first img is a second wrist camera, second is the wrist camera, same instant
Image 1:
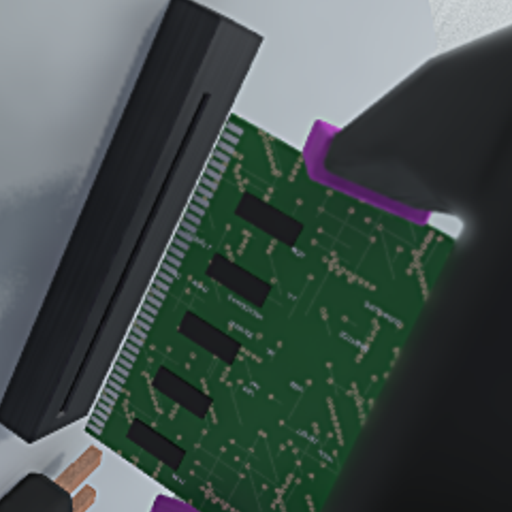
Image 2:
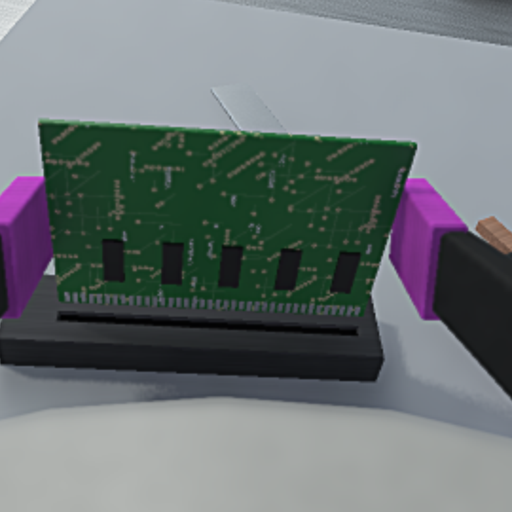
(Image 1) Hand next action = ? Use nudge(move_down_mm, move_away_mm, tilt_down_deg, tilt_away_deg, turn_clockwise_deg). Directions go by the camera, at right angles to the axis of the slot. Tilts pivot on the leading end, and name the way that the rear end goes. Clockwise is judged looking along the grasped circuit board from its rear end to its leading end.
nudge(0.0, 0.0, 0, 0, 0)
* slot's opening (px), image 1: (128, 266)
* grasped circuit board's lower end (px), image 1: (153, 282)
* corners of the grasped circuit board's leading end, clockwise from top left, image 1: (226, 120), (230, 121), (90, 422), (86, 424)
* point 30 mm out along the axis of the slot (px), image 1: (243, 340)
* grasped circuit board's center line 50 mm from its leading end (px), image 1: (353, 410)
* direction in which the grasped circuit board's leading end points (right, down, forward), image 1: [-0.83, -0.52, 0.21]
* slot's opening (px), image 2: (210, 323)
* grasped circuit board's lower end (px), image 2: (212, 307)
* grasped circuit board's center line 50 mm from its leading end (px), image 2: (228, 154)
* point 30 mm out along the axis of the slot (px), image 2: (219, 243)
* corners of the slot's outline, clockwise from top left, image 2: (65, 312), (353, 327), (354, 334), (63, 319)
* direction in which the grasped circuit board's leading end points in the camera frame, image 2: [-0.08, 0.76, 0.65]
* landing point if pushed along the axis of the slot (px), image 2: (210, 323)
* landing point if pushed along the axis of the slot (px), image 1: (128, 266)
